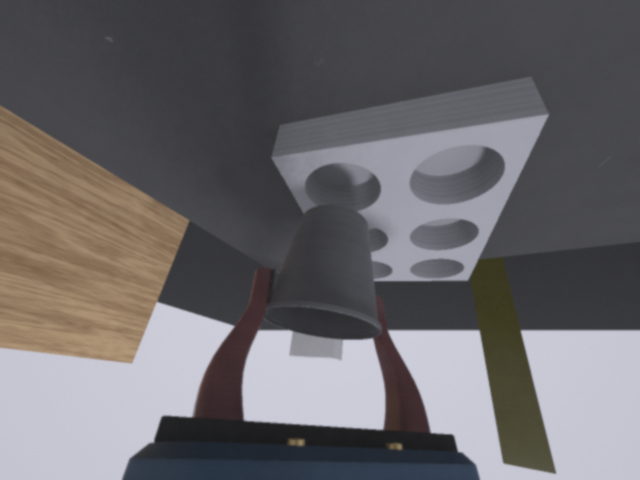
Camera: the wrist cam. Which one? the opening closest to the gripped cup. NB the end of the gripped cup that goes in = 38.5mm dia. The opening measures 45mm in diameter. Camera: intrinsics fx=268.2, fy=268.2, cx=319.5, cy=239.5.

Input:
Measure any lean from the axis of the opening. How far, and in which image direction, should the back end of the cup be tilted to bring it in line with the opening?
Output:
3° to the right
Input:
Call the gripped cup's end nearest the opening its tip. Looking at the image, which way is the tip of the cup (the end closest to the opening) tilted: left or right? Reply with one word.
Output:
right
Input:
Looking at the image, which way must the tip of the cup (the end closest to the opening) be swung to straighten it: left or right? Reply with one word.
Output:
left
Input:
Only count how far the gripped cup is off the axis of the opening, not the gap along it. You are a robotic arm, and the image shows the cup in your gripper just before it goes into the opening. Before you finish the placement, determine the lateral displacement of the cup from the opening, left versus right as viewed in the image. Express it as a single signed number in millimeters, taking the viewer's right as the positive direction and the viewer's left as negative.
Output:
-2.8 mm
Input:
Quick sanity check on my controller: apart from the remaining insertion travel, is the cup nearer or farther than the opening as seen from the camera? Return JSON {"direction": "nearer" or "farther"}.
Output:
{"direction": "farther"}
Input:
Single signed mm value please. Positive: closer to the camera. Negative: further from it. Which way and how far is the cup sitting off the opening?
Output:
-5.8
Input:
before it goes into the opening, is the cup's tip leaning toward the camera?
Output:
no
